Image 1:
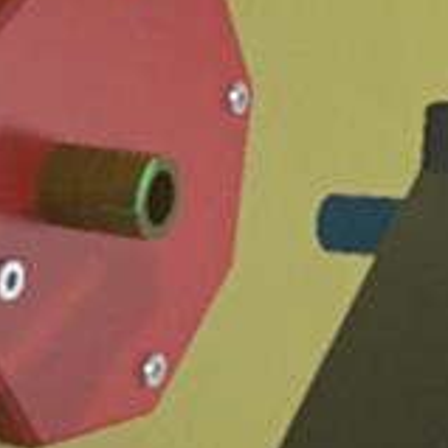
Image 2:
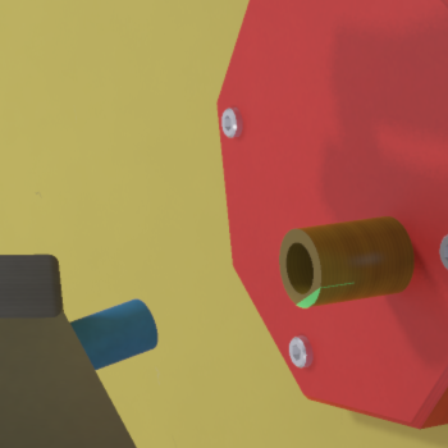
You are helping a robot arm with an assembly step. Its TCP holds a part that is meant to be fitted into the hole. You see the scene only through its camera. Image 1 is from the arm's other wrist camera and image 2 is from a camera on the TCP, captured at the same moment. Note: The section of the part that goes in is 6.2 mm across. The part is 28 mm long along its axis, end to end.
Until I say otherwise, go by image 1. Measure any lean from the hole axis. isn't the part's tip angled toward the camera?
no
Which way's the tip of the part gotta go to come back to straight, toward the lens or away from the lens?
Toward
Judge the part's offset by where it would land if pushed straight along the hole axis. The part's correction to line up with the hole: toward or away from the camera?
Away
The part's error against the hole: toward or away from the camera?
Toward
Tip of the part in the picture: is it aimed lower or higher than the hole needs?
lower
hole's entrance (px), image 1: [160, 198]
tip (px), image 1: [331, 223]
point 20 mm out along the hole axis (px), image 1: [327, 221]
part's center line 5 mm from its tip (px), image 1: [373, 226]
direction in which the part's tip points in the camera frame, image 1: [-0.89, -0.04, 0.46]
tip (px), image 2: [143, 323]
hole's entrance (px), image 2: [299, 268]
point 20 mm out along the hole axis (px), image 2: [149, 290]
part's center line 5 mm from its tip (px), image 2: [106, 337]
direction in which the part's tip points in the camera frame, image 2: [0.90, -0.31, 0.30]
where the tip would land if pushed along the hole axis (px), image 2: [315, 297]
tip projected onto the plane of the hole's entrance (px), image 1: [139, 196]
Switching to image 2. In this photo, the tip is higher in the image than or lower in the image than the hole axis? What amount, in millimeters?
lower, 3.8 mm
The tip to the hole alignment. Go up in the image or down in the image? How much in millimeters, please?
up, 3.8 mm
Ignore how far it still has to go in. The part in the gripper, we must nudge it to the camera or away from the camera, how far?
Away from the camera, 2.6 mm.
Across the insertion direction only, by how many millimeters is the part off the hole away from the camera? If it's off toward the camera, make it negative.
-2.6 mm
